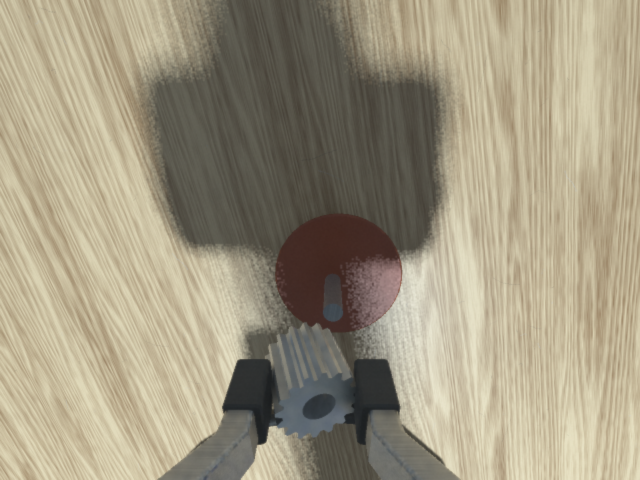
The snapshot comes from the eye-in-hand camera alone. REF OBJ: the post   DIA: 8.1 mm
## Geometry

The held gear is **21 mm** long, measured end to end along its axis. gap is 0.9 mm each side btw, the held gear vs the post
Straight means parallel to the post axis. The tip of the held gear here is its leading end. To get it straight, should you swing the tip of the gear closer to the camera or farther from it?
farther

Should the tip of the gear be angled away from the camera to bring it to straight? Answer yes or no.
yes

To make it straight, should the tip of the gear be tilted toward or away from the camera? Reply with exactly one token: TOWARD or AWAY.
AWAY

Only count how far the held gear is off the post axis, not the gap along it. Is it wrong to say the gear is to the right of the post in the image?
Yes

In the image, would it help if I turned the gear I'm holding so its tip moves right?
Yes

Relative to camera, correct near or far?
Near

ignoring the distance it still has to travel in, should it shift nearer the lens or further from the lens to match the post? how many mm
nearer the lens, 6.4 mm
